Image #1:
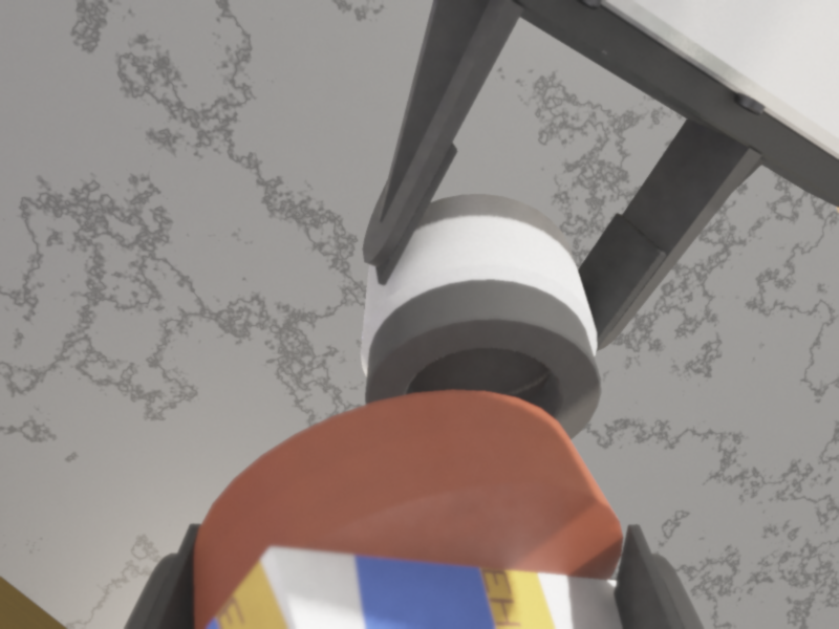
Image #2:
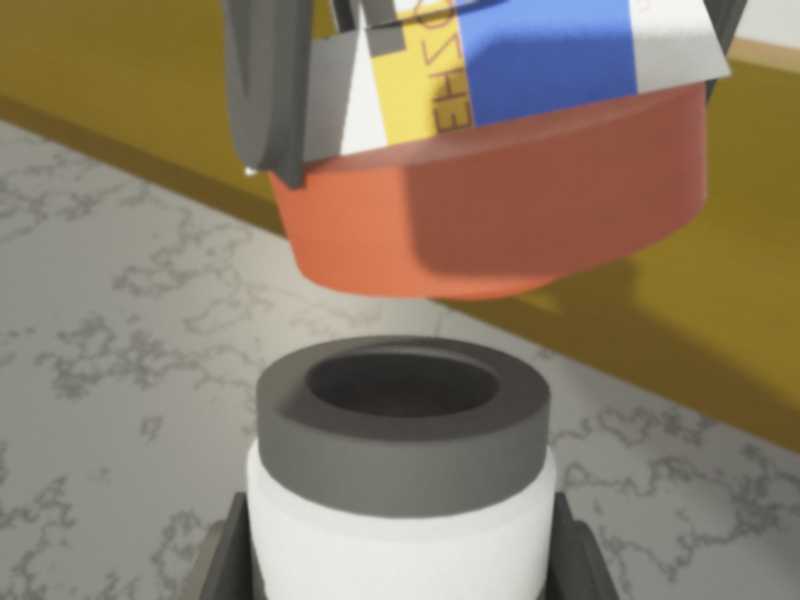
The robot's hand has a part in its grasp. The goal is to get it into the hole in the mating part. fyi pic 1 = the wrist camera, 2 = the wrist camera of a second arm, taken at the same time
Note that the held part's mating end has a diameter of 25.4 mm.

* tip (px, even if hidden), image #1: (384, 482)
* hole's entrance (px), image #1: (482, 404)
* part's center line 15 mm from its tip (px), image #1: (409, 568)
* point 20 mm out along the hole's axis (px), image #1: (492, 505)
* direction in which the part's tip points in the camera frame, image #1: [-0.28, -0.62, 0.74]
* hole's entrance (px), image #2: (403, 376)
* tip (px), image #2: (495, 265)
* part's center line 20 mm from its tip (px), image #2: (474, 134)
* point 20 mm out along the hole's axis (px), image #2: (406, 237)
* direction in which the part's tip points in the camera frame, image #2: [0.21, 0.90, 0.39]
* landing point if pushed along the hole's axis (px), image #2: (489, 356)
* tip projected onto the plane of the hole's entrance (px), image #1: (387, 410)

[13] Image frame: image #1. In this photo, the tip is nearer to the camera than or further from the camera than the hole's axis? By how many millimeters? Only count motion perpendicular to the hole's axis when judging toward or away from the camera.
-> further, 1.2 mm

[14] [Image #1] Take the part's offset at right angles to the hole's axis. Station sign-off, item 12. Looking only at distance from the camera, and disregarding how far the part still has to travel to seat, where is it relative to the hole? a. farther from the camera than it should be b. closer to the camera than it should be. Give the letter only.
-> a

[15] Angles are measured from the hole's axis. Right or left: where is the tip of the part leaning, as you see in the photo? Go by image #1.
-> left

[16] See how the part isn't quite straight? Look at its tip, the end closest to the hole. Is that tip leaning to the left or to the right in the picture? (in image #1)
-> Left

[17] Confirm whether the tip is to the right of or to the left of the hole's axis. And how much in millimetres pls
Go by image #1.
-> left, 16.8 mm

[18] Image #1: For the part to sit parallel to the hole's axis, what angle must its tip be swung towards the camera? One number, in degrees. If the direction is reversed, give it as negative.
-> 2

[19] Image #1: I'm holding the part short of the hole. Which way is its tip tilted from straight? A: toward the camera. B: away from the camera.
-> B

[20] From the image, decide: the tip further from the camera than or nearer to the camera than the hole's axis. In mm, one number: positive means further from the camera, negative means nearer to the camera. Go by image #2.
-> 10.8

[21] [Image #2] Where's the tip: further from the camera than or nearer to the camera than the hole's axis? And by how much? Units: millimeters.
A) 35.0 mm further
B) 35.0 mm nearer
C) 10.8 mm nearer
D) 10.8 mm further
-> D
